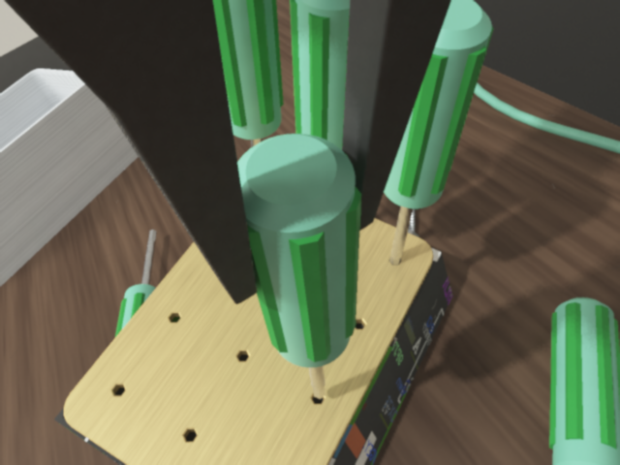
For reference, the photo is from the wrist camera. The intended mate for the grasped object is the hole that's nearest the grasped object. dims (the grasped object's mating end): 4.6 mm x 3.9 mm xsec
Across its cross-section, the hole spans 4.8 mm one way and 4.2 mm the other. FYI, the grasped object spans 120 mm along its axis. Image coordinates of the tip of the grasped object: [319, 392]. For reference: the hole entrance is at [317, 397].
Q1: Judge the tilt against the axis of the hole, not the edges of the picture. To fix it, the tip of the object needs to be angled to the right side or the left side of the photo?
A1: It needs to be angled to the left side.

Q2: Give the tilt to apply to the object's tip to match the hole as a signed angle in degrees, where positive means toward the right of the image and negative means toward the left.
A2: -2.3°

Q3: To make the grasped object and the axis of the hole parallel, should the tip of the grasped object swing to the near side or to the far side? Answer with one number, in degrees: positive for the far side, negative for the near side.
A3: -1.1

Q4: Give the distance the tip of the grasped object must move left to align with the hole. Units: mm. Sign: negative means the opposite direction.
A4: 0.5
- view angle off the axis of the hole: 17.3°
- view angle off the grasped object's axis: 16.9°
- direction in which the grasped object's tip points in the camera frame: [0.05, 0.55, 0.84]
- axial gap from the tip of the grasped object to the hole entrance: 6.8 mm
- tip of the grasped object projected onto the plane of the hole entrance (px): [319, 398]
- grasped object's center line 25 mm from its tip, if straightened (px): [319, 366]
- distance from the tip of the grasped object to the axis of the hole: 0.6 mm
